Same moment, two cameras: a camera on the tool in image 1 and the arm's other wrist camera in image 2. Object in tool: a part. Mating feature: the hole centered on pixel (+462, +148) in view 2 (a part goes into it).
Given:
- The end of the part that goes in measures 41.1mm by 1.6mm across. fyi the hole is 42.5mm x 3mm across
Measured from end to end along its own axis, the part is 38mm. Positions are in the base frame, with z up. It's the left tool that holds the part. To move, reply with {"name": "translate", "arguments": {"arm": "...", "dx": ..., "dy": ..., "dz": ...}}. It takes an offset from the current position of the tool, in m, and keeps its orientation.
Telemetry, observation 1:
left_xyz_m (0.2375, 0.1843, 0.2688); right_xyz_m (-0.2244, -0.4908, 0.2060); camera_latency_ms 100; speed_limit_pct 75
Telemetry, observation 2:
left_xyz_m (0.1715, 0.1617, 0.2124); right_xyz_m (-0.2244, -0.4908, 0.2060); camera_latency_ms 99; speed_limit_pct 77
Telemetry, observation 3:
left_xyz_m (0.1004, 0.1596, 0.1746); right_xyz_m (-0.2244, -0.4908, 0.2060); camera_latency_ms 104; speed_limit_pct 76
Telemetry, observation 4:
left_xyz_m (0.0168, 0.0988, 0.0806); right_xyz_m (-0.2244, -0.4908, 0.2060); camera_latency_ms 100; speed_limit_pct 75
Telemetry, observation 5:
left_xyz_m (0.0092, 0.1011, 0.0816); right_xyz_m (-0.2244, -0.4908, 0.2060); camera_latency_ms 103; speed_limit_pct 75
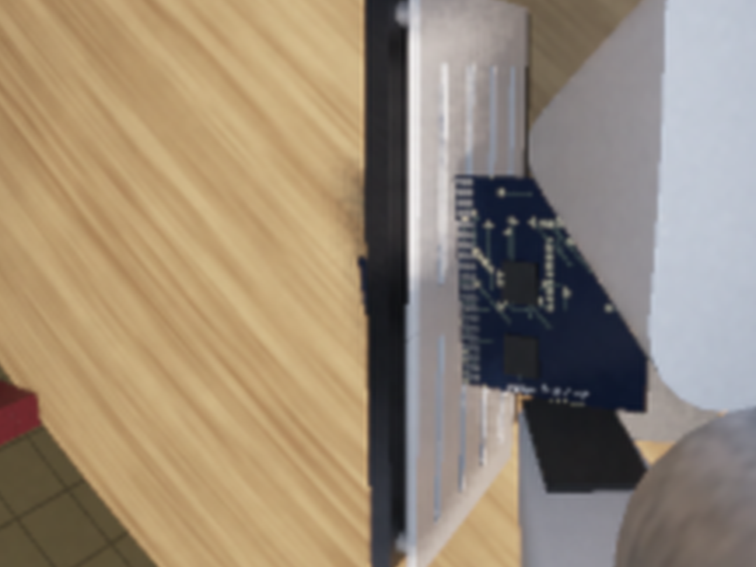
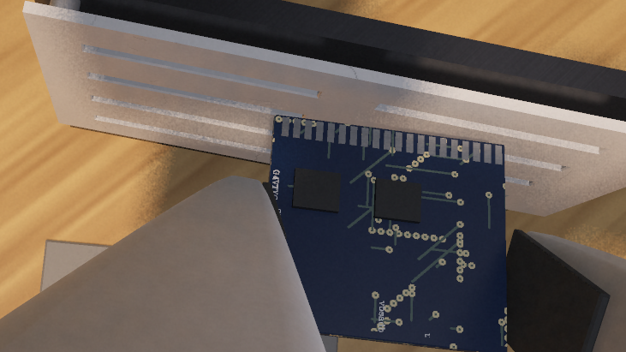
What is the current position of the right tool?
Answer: (-0.2244, -0.4908, 0.2060)

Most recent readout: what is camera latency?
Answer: 103 ms
